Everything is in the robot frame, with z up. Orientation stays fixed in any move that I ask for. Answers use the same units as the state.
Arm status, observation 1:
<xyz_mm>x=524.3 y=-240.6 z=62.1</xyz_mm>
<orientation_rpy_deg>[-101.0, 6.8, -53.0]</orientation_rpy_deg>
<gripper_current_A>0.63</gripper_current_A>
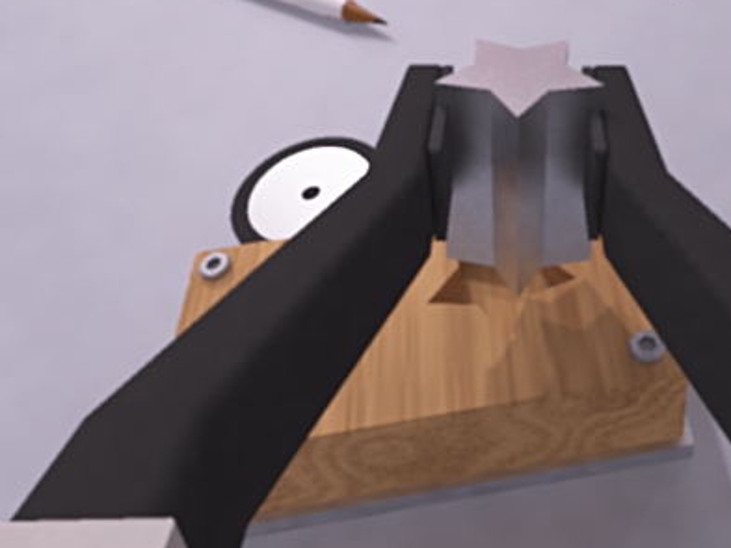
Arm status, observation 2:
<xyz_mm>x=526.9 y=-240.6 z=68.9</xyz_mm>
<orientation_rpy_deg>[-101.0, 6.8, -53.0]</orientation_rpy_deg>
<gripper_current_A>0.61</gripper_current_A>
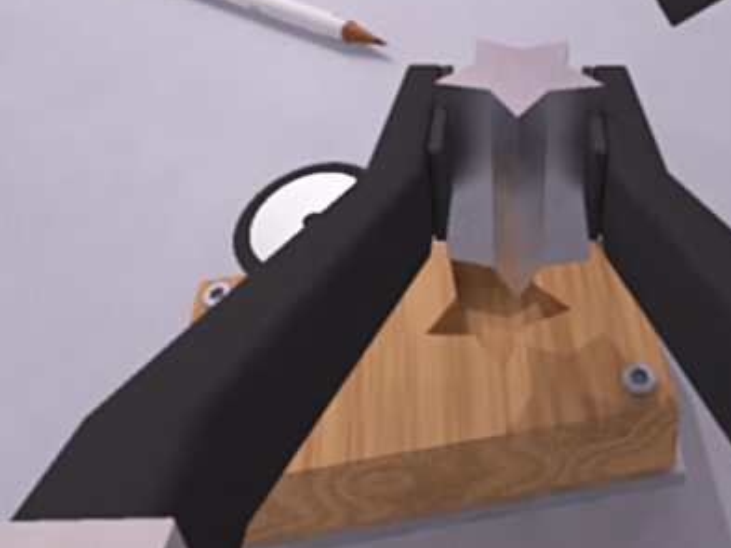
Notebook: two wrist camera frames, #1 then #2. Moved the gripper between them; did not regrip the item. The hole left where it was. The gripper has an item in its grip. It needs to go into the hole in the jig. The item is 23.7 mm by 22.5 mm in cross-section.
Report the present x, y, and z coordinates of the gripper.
x=526.9 y=-240.6 z=68.9
